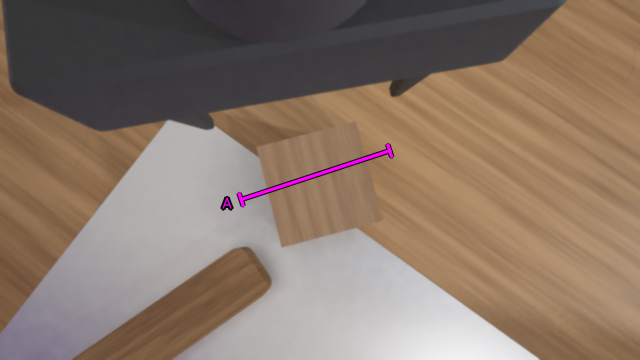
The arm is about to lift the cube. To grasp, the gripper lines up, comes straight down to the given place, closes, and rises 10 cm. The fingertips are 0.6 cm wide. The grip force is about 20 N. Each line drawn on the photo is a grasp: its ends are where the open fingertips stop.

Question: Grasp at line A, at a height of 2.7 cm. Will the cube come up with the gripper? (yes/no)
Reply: yes
